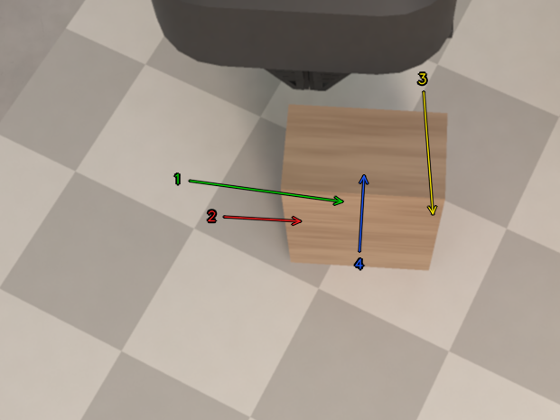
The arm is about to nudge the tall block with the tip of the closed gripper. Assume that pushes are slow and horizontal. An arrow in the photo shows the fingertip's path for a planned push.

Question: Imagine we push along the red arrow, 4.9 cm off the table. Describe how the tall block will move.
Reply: It slides, and turns counterclockwise by about 20° (seen from above).

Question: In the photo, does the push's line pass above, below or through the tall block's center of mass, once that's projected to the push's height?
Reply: Below it

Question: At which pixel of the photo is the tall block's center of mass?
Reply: [363, 193]

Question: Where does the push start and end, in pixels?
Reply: From [224, 216] to [299, 221]
